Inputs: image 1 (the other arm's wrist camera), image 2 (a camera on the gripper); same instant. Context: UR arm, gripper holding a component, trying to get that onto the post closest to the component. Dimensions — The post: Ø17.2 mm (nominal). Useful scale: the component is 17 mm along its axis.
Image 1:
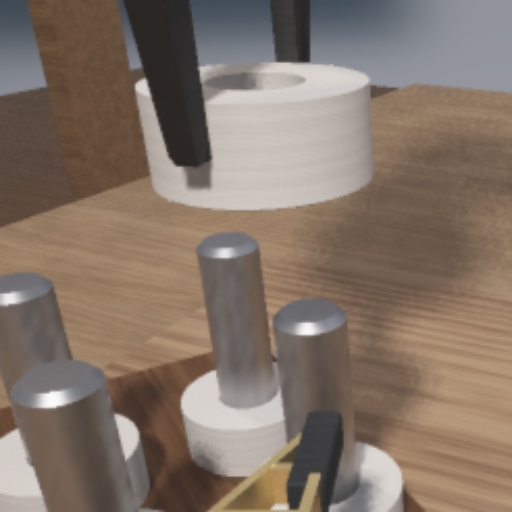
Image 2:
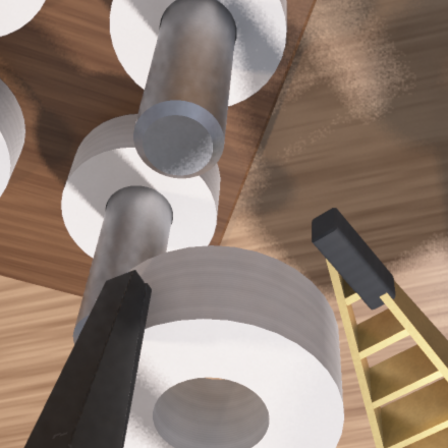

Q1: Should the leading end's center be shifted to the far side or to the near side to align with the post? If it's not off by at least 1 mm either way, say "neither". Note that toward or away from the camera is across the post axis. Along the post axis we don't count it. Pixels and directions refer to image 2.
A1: near side
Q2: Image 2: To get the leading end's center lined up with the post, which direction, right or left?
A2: left
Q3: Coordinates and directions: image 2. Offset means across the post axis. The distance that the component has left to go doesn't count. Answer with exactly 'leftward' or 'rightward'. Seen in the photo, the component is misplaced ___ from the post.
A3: rightward
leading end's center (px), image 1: (266, 176)
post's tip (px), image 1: (309, 310)
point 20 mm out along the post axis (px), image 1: (301, 228)
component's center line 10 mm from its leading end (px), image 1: (260, 123)
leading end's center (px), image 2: (217, 341)
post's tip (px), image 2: (177, 146)
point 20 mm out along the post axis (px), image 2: (167, 206)
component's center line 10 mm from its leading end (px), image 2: (214, 384)
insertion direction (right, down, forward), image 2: [0.00, -0.60, 0.80]
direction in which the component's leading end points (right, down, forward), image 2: [0.00, -0.60, 0.80]
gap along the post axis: 36.7 mm
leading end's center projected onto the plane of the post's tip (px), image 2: (228, 215)
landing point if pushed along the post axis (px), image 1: (285, 347)
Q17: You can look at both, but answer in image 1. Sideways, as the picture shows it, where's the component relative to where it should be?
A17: Too far left
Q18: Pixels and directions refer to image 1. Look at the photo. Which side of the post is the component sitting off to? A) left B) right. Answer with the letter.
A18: A
